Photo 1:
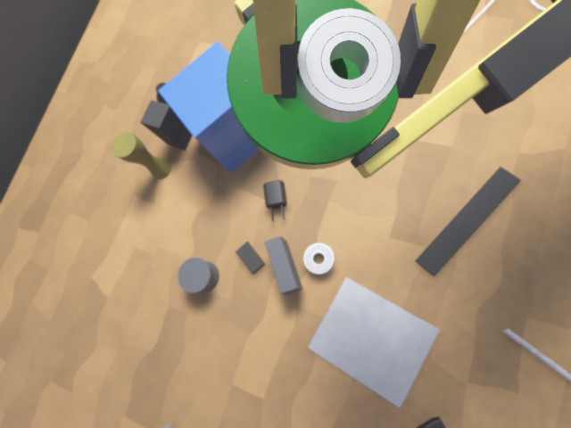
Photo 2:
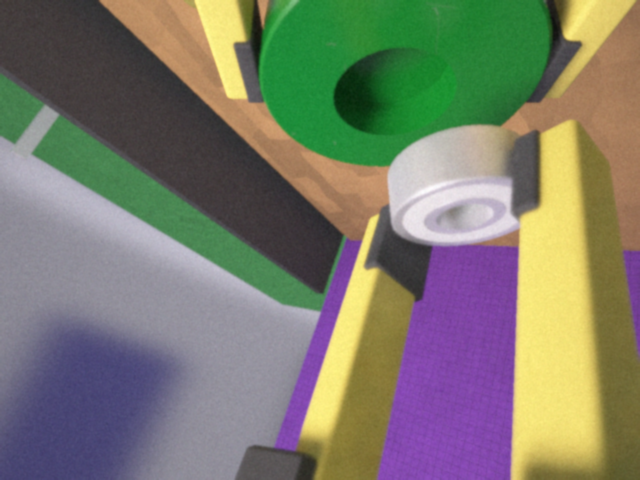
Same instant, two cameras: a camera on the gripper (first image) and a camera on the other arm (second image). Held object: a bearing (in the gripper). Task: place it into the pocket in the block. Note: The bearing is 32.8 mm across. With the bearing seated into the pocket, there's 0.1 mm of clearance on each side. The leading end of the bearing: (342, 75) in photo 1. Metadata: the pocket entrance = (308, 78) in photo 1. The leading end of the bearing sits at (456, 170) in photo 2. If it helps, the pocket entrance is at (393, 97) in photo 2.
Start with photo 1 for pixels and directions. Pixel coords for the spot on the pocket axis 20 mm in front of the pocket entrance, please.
(311, 57)
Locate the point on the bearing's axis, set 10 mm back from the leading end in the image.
(347, 63)
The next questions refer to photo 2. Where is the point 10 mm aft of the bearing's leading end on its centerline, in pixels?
(462, 207)
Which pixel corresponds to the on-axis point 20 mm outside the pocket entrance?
(397, 158)
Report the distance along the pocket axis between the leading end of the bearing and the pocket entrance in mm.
25.4 mm
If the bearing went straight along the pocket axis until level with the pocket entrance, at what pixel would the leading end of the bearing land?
(445, 89)
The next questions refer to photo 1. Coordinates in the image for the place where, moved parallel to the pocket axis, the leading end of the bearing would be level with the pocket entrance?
(333, 99)
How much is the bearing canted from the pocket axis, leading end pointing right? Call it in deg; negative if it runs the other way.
-2
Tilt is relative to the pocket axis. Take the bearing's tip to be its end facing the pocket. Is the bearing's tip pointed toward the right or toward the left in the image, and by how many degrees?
Toward the left, 2°
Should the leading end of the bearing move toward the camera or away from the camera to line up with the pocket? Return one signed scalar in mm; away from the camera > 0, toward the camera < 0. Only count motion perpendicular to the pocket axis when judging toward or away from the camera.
6.2
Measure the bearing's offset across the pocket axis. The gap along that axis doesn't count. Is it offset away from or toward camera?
Toward
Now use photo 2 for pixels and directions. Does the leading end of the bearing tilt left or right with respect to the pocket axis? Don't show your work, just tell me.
left
